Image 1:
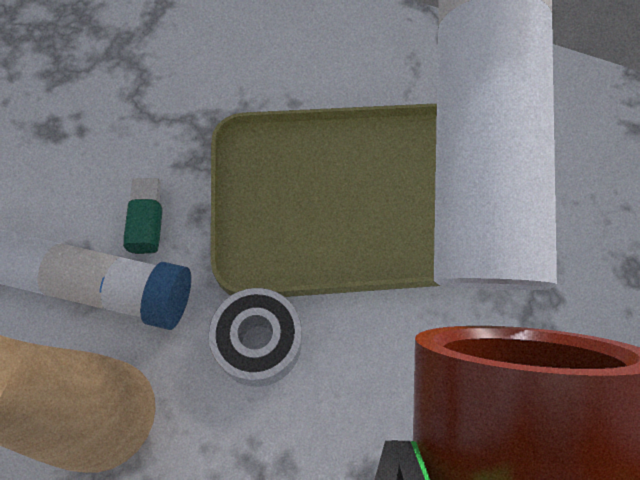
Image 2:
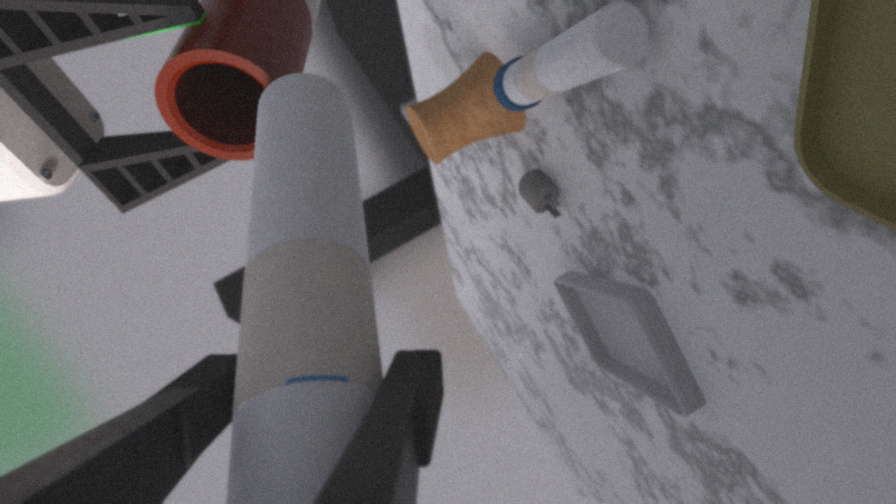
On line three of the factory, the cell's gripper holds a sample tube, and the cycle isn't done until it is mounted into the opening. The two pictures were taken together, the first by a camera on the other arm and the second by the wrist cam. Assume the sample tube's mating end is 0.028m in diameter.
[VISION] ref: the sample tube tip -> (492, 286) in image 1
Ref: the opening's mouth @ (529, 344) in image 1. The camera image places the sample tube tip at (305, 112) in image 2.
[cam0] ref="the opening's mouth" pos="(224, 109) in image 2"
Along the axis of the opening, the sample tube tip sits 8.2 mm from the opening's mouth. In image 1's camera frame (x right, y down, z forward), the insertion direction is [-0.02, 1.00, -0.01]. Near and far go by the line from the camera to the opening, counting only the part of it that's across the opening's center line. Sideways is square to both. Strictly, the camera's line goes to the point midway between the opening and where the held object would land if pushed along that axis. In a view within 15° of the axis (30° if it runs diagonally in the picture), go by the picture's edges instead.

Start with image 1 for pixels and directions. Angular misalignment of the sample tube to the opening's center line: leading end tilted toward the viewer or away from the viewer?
toward
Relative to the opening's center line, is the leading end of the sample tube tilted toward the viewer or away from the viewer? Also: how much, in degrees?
toward, 7.8°
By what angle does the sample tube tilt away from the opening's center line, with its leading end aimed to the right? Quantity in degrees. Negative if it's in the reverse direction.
1.3
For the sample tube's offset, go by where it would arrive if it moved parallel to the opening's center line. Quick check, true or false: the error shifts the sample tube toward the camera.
False
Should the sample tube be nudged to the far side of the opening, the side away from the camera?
No
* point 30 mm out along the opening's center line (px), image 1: (532, 183)
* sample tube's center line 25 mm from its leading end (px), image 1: (492, 186)
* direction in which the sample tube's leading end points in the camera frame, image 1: [-0.05, 0.99, -0.15]
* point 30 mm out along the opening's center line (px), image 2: (200, 169)
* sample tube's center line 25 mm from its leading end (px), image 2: (306, 163)
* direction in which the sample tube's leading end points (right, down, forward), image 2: [-0.18, -0.73, 0.66]
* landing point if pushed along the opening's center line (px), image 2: (309, 97)
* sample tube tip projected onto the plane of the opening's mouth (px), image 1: (492, 320)
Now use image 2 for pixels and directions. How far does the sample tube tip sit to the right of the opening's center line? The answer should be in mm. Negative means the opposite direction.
23.2
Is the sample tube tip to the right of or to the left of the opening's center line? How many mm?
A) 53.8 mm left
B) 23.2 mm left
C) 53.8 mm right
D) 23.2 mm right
D
